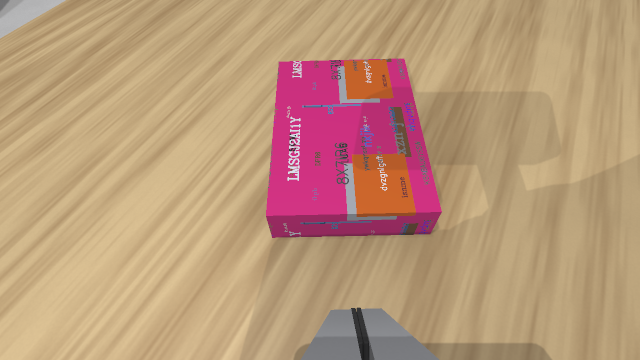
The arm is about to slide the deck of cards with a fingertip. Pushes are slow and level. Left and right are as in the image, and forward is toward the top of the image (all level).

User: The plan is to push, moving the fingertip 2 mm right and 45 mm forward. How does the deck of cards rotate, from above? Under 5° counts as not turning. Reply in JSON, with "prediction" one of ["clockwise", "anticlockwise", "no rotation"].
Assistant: {"prediction": "no rotation"}

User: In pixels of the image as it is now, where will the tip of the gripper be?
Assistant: [353, 198]
